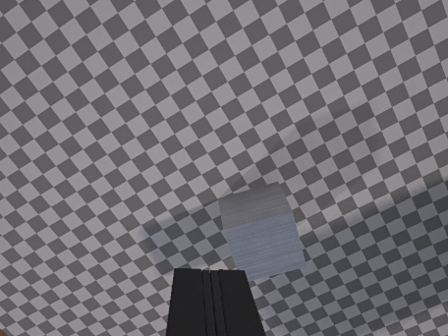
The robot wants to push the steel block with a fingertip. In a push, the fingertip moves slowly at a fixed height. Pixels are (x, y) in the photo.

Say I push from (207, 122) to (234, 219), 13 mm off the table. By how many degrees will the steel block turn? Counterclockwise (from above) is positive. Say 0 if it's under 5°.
20
